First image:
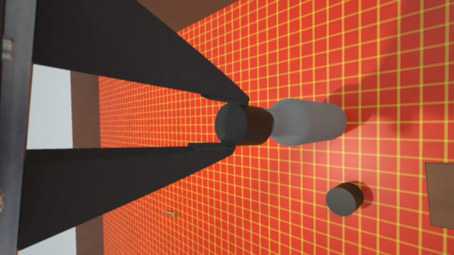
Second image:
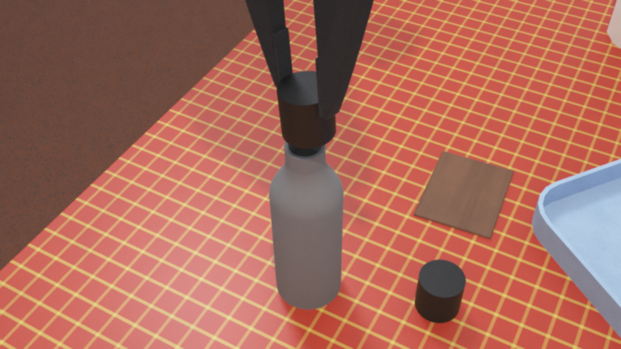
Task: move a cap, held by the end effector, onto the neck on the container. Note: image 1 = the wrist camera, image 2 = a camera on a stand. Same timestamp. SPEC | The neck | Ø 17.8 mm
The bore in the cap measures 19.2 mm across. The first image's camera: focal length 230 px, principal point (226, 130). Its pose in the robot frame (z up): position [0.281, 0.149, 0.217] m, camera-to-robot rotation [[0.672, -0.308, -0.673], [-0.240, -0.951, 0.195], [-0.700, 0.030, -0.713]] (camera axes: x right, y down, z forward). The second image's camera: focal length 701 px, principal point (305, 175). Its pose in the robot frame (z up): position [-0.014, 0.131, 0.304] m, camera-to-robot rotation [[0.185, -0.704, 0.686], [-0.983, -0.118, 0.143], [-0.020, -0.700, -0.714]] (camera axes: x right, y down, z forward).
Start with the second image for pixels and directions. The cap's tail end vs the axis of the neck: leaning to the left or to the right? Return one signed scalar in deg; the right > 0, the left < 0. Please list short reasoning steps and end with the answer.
Leading end at (308, 131)
20 mm back along its center line: (305, 92)
If it were straight, that would be at (308, 93)
The difference has a component of 2.4 px to the left
At about 2.5 px/mm, that's 2.4 / 2.5 = 1.0 mm
Its tail end leans asin(1.0 / 20) = 3° that way, so its leading end points to the right
So: -3
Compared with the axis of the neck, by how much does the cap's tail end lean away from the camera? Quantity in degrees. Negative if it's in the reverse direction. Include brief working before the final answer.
Leading end at (308, 131)
20 mm back along its center line: (305, 92)
If it were straight, that would be at (308, 93)
The difference has a component of 1.1 px further from the camera
At about 1.58 px/mm, that's 1.1 / 1.58 = 0.7 mm
Its tail end leans asin(0.7 / 20) = 2° that way, so its leading end points nearer to the camera
So: 2
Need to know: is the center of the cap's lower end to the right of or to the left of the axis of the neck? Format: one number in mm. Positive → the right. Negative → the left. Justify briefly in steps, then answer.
Leading end at (308, 131), neck at (304, 144)
Gap along the axis ≈ 8.5 mm
Pushed straight on, it lands at (309, 146)
Its miss has a component of 4.3 px to the right
Scale that way ≈ 2.33 px/mm
Offset = 4.3 / 2.33 = 1.8 mm
So: 1.8
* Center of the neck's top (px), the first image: (264, 122)
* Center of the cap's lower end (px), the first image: (256, 126)
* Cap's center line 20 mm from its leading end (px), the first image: (233, 124)
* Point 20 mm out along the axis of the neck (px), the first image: (243, 122)
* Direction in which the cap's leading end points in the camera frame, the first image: [0.70, 0.03, 0.72]
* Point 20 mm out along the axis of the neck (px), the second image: (303, 109)
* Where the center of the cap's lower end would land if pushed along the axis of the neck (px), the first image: (264, 125)
